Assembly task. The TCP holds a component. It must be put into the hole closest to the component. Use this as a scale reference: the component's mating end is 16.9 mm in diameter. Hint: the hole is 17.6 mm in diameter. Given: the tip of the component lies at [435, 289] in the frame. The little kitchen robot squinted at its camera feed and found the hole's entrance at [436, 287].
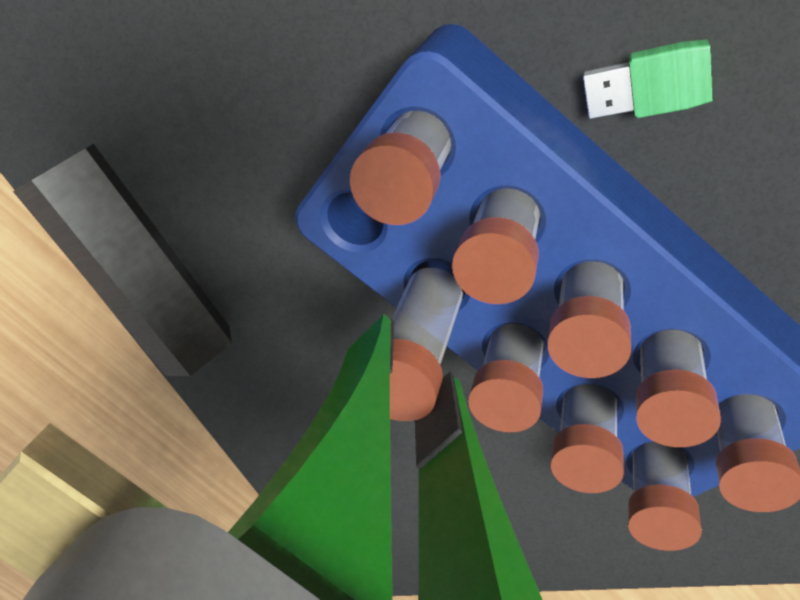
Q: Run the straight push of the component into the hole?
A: Yes. It's lined up and straight, so push it straight in.
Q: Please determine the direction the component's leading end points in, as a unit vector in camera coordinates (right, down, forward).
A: [0.26, -0.56, 0.78]
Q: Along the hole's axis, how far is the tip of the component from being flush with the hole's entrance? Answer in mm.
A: 1.1 mm
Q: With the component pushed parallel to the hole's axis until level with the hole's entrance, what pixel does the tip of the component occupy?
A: [436, 287]
